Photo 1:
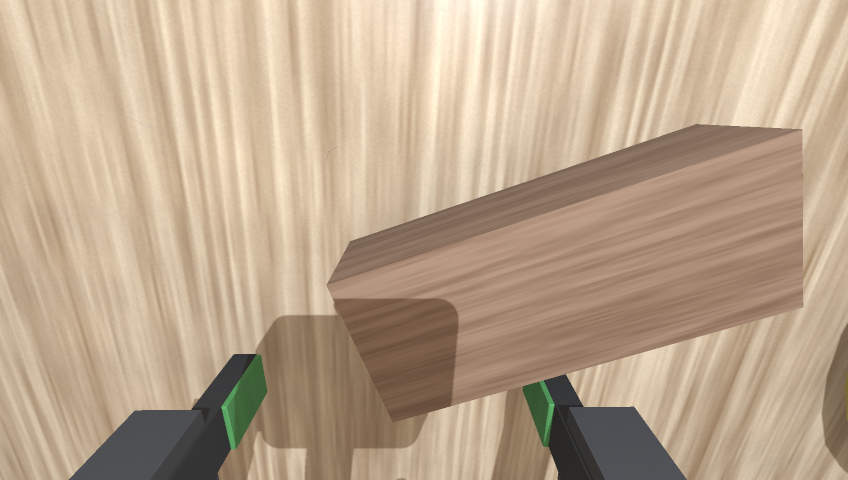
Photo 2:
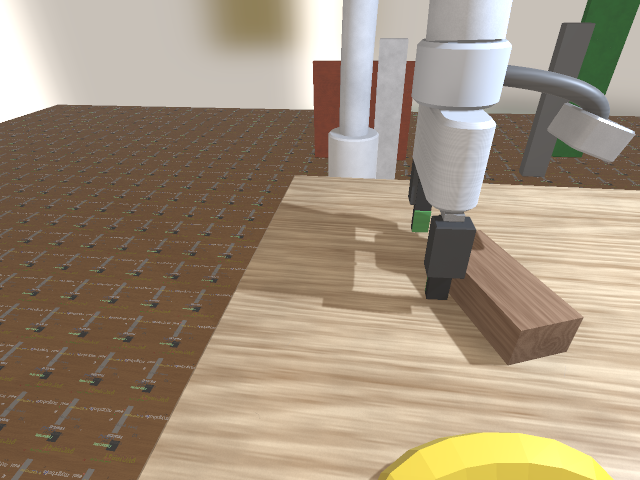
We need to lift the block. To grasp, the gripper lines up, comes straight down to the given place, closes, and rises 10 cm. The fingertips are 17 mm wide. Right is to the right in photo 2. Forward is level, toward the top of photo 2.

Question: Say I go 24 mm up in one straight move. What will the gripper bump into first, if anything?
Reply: Nothing
